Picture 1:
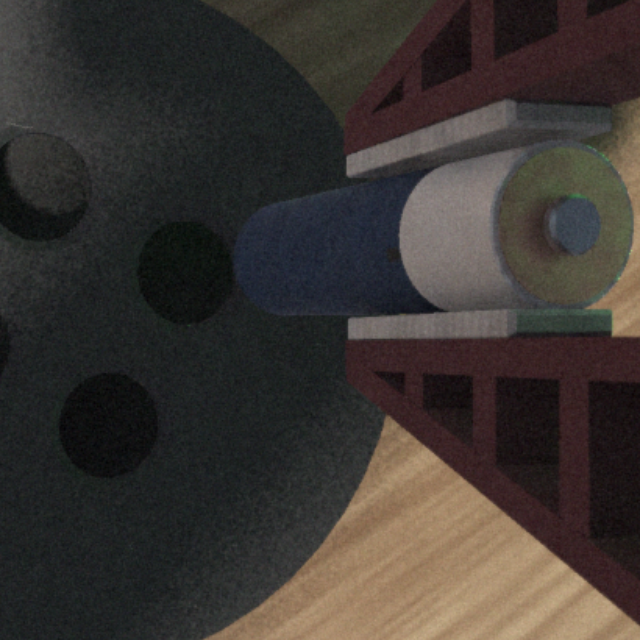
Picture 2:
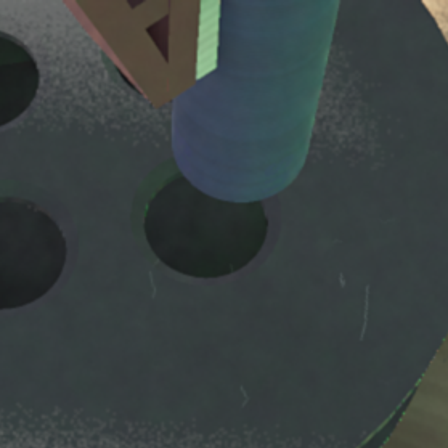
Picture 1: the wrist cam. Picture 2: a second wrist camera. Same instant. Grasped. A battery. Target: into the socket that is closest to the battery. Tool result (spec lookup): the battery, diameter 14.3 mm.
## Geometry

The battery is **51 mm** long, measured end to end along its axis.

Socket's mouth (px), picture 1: (190, 272)
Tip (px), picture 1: (284, 259)
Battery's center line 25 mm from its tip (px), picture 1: (395, 246)
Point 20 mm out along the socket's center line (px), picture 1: (247, 262)
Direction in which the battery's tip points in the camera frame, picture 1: [-0.28, -0.03, 0.96]
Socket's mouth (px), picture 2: (206, 216)
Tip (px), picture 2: (239, 142)
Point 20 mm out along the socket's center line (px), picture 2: (211, 126)
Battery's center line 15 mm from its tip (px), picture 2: (248, 60)
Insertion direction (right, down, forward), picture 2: [0.01, 0.32, 0.95]
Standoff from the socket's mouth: 22 mm
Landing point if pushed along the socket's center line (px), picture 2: (229, 239)
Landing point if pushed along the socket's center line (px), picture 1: (217, 269)

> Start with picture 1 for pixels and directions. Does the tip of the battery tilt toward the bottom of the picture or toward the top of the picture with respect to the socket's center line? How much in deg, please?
Up, 1.1 degrees

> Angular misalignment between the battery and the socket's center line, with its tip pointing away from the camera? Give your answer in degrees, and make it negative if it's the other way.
-1.1

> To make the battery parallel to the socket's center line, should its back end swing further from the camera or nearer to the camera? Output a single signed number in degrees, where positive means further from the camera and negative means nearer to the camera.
-1.1

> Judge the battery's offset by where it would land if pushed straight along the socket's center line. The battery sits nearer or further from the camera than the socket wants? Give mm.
Further, 4 mm.

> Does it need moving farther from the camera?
No.

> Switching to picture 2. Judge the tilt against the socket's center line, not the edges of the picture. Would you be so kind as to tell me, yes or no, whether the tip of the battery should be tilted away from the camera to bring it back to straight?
No

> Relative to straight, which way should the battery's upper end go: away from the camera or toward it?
Its upper end should go away from the camera.
